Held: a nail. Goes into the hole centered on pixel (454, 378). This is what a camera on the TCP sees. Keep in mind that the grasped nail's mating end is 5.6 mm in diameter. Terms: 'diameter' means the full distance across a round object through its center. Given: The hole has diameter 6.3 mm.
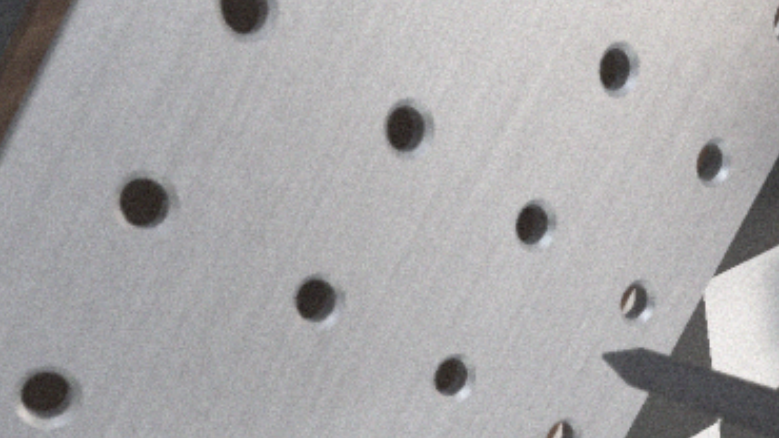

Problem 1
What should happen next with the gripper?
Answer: Tilt the nail's back end 7 degrees away from the viewer, pivoting on its tip. Move the nail 11.8 mm toward the bottom of the picture and 7.6 mm toward the viewer. Then guide it straight in.
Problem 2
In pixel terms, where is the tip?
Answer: (603, 355)
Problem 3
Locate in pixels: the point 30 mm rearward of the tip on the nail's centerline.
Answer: (748, 405)
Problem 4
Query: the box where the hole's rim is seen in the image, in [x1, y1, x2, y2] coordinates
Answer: [437, 359, 470, 397]
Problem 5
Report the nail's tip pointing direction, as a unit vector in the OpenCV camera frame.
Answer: [-0.41, -0.29, 0.87]
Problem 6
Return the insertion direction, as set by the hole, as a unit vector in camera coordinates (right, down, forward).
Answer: [-0.51, -0.32, 0.80]
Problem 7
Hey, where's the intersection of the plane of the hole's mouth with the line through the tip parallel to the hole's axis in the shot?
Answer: (517, 325)
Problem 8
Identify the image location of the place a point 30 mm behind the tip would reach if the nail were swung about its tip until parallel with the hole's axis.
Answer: (767, 413)
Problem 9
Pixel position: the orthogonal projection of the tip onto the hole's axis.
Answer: (534, 417)
